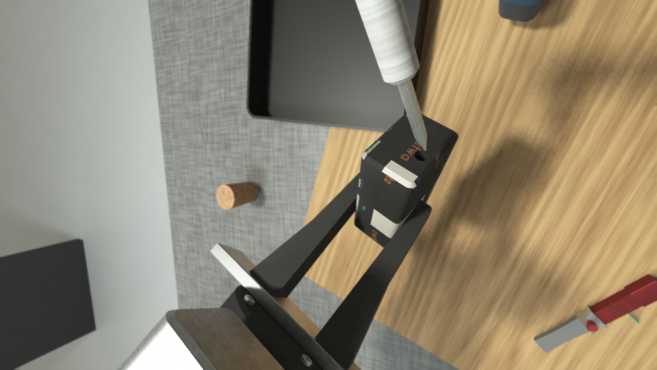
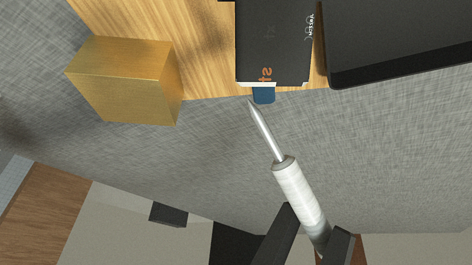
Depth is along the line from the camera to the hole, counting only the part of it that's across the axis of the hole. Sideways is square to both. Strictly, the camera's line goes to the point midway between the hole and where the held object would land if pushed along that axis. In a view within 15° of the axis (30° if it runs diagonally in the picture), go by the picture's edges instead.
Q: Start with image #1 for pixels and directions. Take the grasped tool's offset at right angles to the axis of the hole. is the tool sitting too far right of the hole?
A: yes

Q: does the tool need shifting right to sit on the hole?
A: no

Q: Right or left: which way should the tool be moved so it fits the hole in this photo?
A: left

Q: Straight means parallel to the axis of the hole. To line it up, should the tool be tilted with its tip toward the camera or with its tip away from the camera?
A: Tilt it 4° with its tip away from the camera.

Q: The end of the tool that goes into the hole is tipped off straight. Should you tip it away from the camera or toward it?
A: away

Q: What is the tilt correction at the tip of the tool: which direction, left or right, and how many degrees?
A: Left, 29°

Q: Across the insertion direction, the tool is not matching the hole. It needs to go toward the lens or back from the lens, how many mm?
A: Back from the lens, 2.5 mm.

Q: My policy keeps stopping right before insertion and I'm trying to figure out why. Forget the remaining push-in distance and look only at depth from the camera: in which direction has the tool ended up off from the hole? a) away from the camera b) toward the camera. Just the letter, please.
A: b

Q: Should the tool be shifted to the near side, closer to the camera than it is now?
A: No
